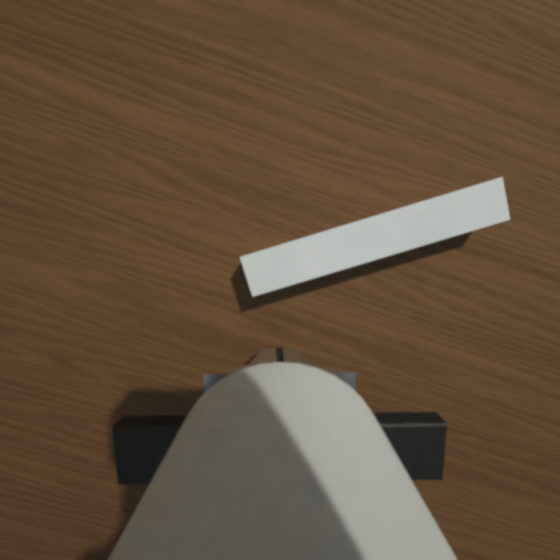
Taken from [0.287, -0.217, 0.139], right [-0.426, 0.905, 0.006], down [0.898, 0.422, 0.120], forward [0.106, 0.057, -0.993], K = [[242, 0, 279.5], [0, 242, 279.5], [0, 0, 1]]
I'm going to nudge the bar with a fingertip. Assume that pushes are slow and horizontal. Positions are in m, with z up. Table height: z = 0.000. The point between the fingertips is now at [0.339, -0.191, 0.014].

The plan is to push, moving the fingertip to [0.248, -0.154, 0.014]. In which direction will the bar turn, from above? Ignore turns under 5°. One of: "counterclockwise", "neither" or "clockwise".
counterclockwise

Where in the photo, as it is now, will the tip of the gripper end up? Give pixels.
[422, 234]
